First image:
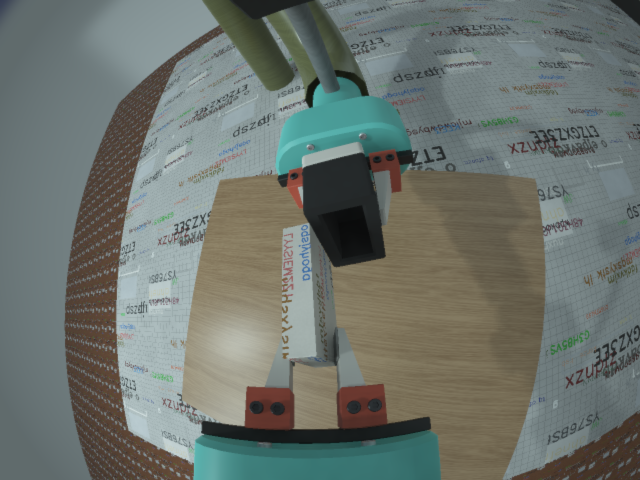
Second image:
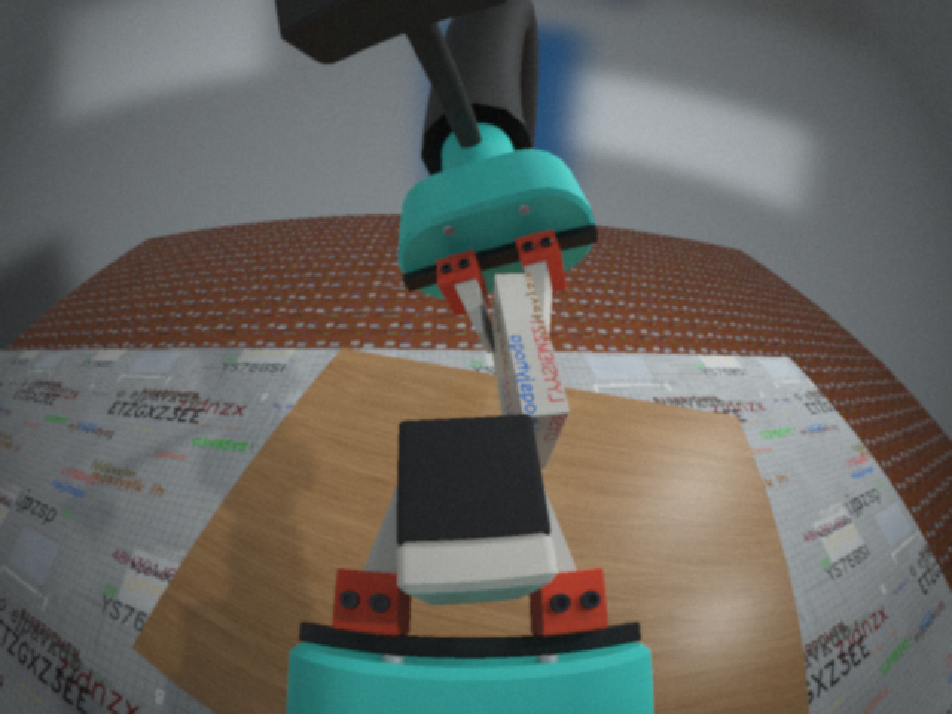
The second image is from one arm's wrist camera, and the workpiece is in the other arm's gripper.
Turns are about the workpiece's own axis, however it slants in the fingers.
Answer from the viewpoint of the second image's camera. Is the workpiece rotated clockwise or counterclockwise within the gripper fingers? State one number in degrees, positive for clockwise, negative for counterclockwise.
17.3
